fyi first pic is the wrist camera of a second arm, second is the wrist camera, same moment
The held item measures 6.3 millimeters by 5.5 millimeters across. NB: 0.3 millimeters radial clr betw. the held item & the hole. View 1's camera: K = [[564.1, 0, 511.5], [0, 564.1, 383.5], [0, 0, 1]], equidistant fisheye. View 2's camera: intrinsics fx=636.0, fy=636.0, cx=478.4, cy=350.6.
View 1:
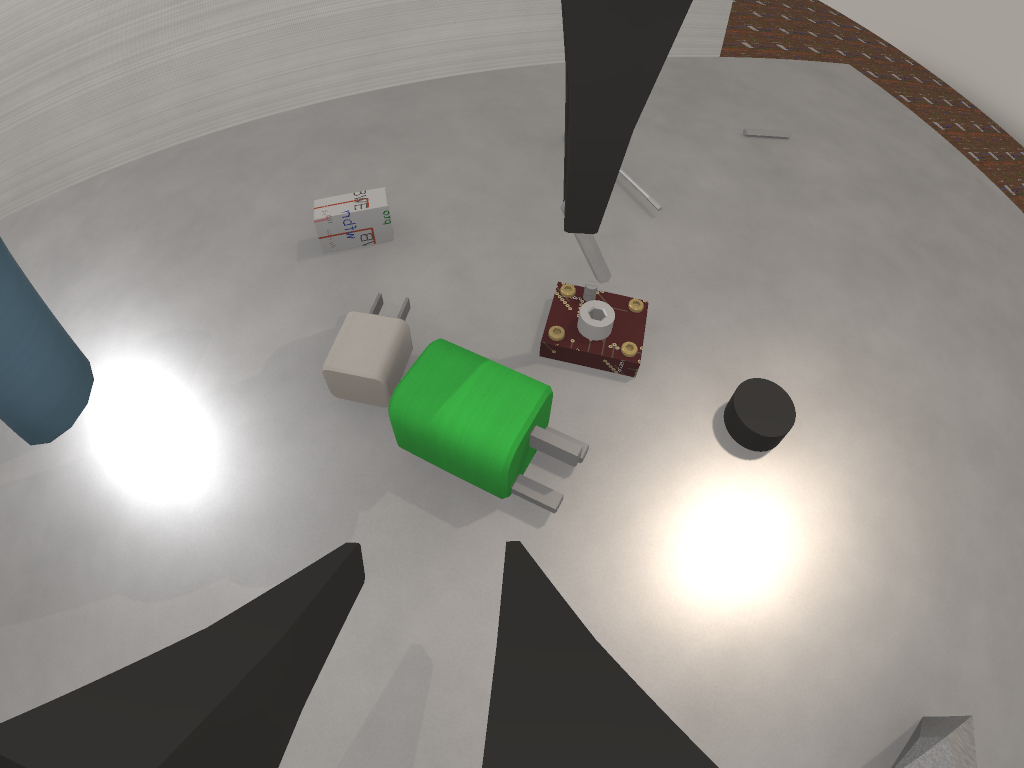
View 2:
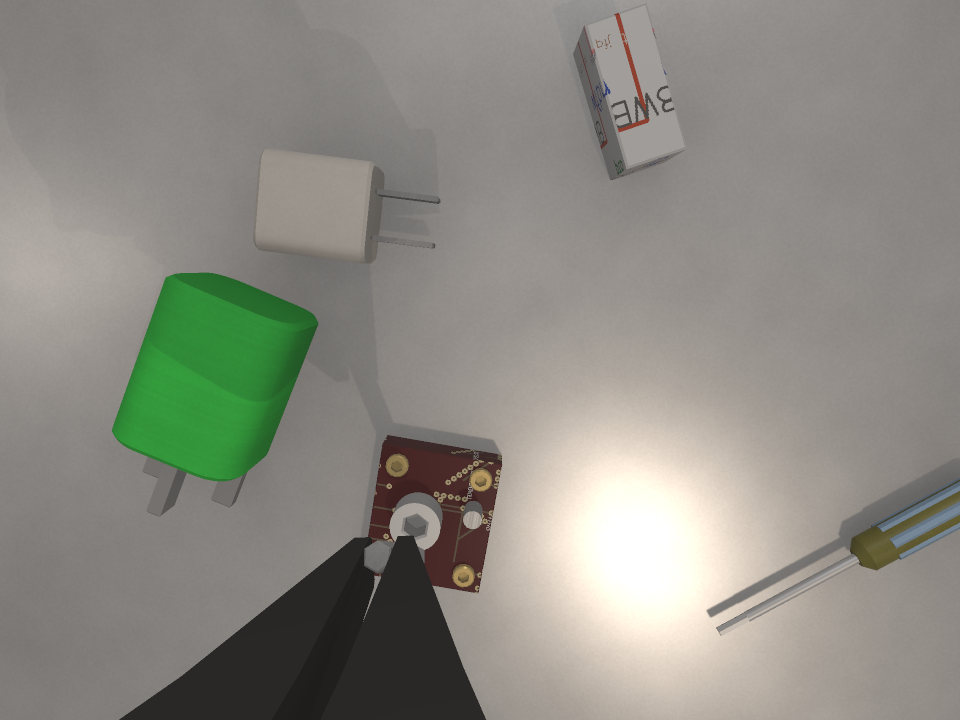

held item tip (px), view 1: (604, 278)
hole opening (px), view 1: (597, 313)
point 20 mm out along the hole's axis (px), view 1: (604, 279)
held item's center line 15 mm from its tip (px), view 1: (592, 252)
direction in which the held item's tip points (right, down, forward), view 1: [0.41, 0.48, 0.77]
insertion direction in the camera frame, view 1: [-0.03, 0.56, 0.83]
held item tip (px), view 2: (414, 556)
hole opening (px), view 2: (414, 527)
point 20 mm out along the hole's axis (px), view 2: (405, 559)
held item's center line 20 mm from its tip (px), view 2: (398, 556)
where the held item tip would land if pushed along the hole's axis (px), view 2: (421, 527)
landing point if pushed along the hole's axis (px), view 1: (597, 309)

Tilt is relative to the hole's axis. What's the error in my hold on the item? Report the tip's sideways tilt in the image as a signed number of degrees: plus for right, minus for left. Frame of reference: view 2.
10.4°

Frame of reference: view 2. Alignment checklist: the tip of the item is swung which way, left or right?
right

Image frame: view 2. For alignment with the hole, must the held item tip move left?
yes

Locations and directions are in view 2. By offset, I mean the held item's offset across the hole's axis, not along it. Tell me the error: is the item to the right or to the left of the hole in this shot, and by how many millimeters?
To the right, 1.9 millimeters

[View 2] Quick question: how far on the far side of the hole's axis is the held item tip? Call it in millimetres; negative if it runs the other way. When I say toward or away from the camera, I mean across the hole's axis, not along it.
-0.6

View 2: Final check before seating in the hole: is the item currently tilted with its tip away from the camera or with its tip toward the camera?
It is tilted with its tip 23.8° away from the camera.

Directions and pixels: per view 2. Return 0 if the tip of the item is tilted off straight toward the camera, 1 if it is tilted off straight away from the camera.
1

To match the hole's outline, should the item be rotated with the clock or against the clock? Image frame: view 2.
with

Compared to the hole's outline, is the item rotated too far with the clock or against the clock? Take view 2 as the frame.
against

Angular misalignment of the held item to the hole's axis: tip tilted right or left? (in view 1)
right

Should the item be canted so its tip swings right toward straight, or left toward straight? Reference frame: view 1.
Left
